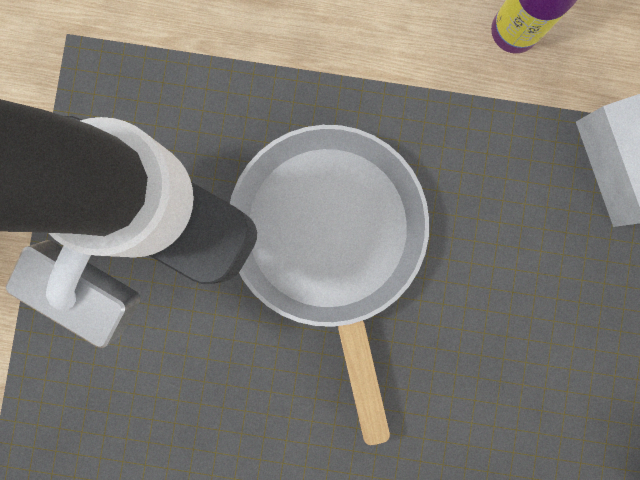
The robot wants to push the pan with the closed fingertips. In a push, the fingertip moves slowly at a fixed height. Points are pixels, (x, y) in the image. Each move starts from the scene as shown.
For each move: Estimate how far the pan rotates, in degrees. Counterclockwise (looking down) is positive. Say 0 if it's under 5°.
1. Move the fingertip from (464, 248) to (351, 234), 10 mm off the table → 0
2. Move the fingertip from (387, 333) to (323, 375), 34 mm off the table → -22
